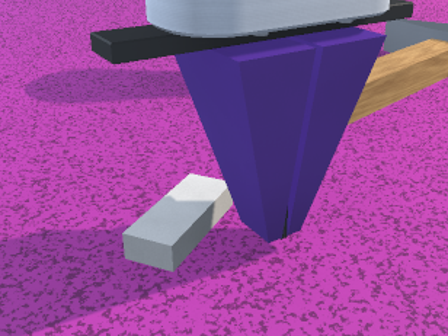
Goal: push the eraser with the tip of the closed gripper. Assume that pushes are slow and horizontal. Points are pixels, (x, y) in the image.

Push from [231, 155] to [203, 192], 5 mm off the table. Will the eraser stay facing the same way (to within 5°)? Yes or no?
Yes
